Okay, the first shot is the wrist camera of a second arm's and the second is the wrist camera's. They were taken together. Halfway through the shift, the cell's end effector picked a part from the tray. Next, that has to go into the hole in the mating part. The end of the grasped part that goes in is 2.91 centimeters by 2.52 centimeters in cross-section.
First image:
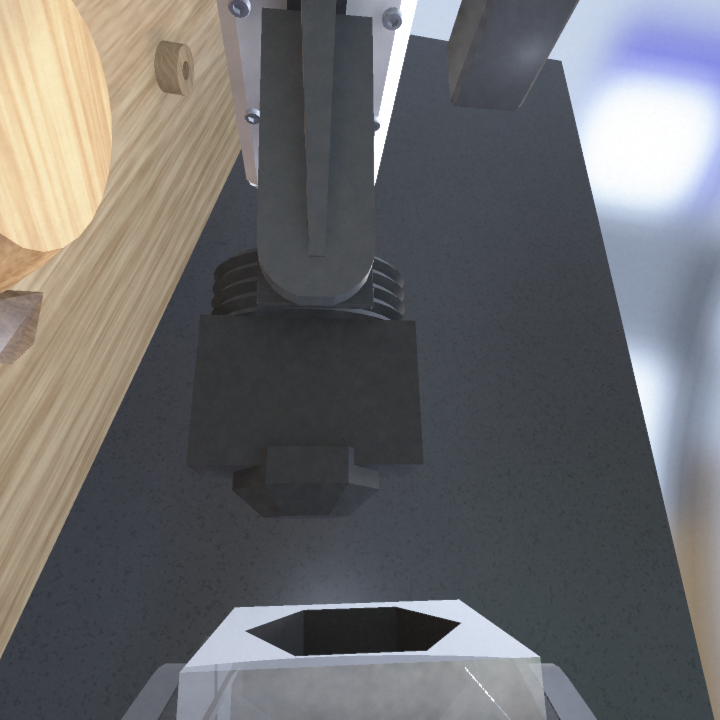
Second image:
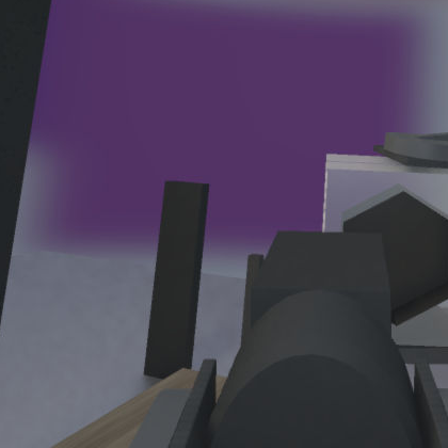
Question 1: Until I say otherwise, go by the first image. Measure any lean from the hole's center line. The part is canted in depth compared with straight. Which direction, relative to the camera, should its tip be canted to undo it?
Away from the camera
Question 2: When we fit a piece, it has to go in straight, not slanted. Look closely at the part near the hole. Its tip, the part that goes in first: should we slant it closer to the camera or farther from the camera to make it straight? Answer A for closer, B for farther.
B
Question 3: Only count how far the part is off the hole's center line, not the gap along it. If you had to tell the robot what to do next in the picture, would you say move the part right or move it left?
I'd say move it right.
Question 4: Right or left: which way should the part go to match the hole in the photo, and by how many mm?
Right, 8 mm
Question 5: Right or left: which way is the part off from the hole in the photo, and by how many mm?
Left, 8 mm
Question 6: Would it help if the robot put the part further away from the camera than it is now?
No
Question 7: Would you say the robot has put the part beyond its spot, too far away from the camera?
Yes
